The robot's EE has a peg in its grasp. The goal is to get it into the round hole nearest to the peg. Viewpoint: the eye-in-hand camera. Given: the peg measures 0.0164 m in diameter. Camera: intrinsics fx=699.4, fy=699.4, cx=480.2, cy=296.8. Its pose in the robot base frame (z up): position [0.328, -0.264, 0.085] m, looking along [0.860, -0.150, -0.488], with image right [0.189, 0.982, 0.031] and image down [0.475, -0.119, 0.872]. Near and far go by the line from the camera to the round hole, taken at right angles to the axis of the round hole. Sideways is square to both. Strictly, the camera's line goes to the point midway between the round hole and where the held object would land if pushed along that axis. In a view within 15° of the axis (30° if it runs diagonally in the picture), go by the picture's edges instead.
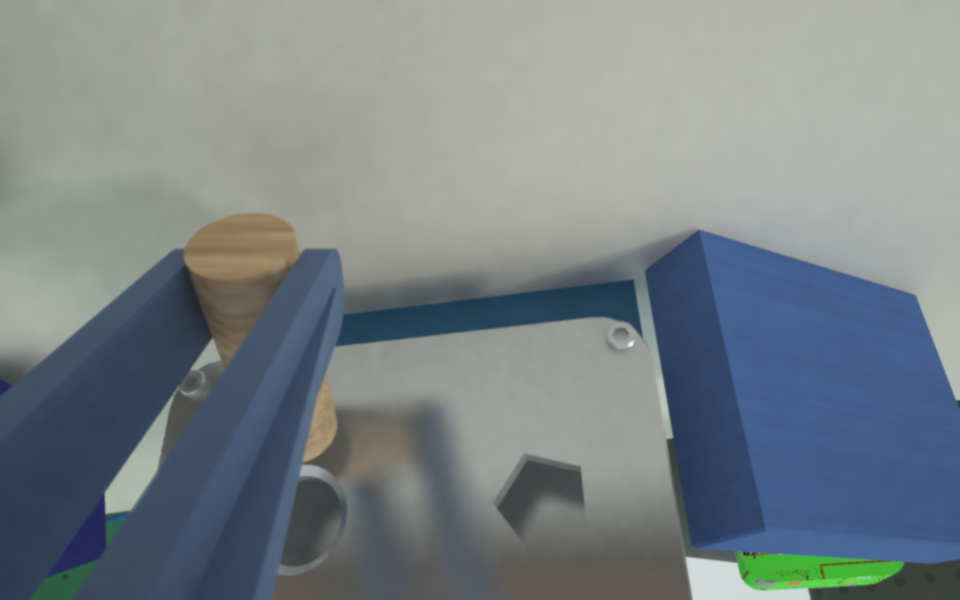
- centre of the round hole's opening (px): [295, 518]
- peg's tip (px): [294, 429]
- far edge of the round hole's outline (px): [263, 496]
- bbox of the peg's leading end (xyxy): [251, 397, 337, 465]
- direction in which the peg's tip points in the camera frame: [0.00, 0.74, 0.67]
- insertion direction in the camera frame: [0.19, 0.47, 0.86]
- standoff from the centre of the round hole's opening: 6 mm
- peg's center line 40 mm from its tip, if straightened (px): [179, 343]

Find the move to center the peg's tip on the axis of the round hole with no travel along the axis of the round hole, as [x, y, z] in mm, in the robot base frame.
[0.0, -0.6, 15.6]

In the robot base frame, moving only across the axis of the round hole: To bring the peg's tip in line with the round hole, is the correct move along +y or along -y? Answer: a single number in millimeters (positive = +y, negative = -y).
-1

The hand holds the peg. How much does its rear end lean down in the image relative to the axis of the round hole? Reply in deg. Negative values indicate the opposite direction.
-21.7

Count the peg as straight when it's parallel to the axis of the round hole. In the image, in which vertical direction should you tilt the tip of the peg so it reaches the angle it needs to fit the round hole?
Up

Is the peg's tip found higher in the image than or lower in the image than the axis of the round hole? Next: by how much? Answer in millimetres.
higher, 14 mm

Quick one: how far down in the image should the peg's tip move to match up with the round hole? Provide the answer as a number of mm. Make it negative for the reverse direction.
+14

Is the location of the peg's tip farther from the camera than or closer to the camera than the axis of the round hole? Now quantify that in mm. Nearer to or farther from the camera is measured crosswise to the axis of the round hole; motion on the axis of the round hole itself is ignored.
farther, 8 mm

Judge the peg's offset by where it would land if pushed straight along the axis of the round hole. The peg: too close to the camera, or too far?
Too far

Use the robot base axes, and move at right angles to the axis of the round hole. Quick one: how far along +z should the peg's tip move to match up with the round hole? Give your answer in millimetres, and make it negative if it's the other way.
+16

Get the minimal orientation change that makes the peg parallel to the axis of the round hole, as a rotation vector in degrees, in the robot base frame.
[0, 19, 11]

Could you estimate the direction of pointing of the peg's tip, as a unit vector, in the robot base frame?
[0.93, -0.19, 0.32]
